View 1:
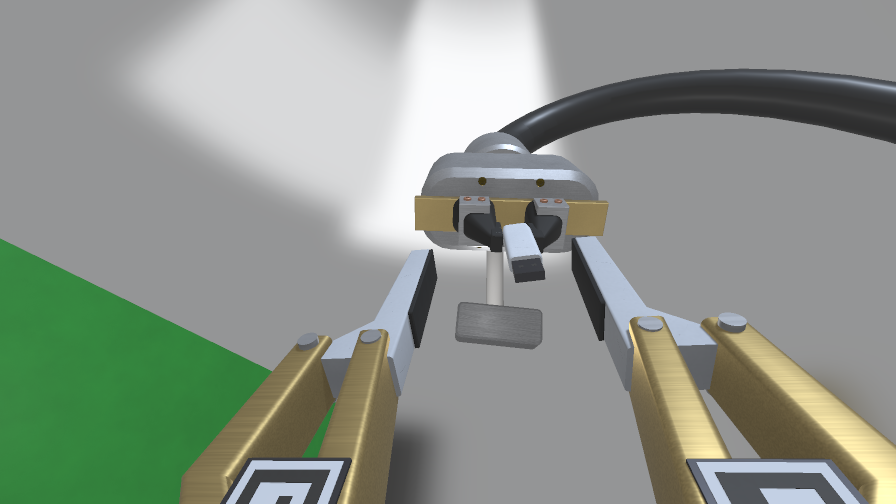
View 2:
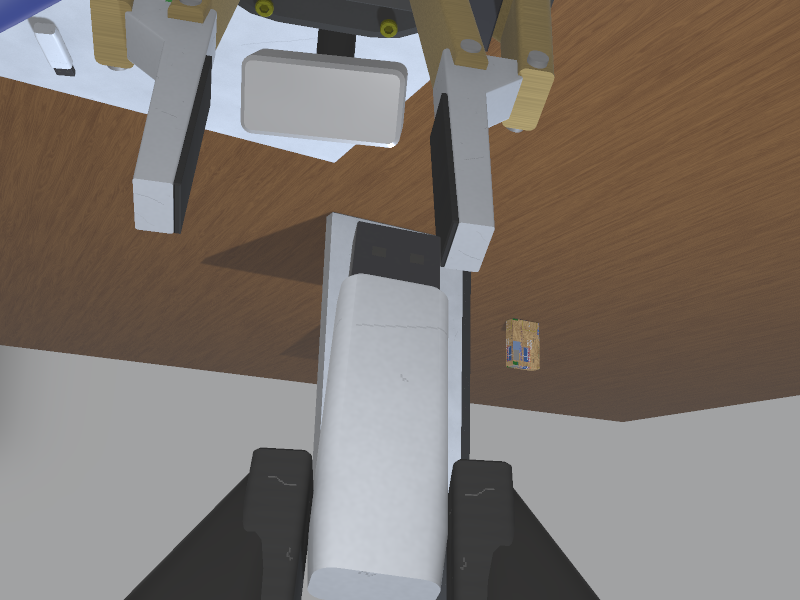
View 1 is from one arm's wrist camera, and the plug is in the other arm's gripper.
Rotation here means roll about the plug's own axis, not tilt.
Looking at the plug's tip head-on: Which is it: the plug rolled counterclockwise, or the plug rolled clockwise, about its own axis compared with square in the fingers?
counterclockwise
